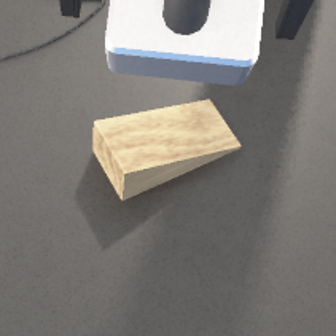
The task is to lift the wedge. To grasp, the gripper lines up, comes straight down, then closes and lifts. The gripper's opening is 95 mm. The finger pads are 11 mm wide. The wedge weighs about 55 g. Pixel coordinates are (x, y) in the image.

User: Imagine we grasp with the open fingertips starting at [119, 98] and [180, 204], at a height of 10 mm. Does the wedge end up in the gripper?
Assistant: Yes.
